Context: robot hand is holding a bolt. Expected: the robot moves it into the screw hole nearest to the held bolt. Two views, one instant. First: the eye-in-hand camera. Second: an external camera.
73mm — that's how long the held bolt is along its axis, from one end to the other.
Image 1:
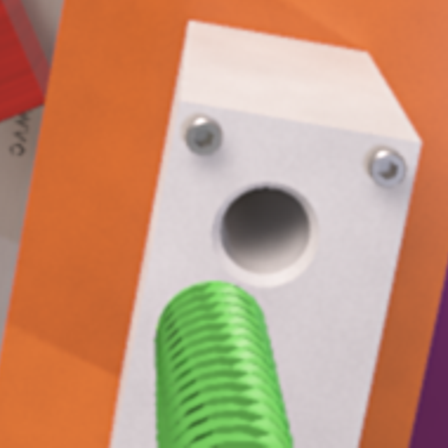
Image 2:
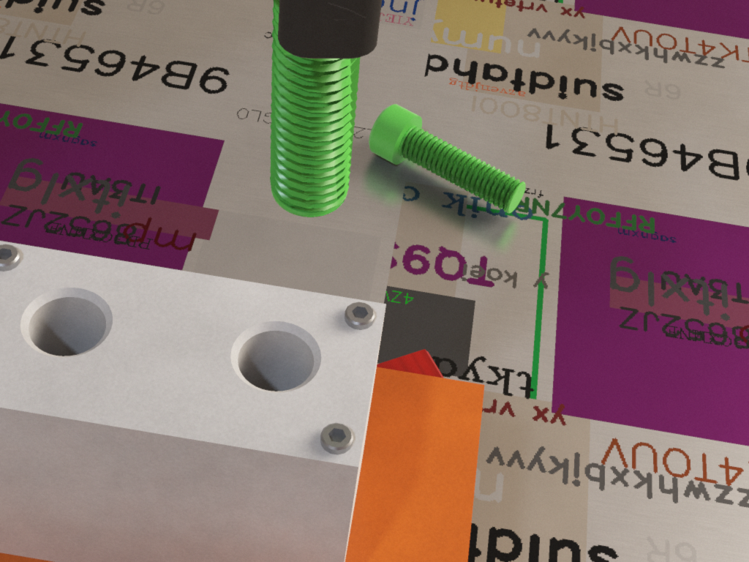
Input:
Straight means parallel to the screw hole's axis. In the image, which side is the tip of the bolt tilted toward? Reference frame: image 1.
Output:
Left

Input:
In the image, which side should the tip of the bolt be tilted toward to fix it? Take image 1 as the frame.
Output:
Right

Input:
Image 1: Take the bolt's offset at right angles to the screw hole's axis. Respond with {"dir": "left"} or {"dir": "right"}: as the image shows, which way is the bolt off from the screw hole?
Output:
{"dir": "left"}

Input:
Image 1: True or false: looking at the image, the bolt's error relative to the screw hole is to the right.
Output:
False

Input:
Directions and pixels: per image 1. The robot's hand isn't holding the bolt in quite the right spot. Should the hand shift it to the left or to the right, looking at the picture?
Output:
It should shift it to the right.

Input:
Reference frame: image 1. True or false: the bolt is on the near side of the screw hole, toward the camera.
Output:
True

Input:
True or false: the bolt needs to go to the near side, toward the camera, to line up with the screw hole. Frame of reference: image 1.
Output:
False

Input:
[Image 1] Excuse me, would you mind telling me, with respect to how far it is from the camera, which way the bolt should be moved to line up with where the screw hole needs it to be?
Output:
Farther from the camera
